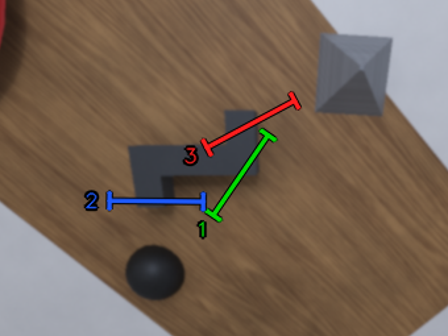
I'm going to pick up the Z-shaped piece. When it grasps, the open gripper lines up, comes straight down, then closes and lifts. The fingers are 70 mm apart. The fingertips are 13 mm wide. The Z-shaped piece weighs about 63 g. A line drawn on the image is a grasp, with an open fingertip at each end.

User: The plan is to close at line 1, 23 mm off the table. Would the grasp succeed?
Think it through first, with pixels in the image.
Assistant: Open fingertips: (213, 215) and (268, 135)
Way in: clear.
The fingers overlap it by 4 mm from their tips.
They meet a corner or a slope.
That's too steep for friction to hold.
Answer: No
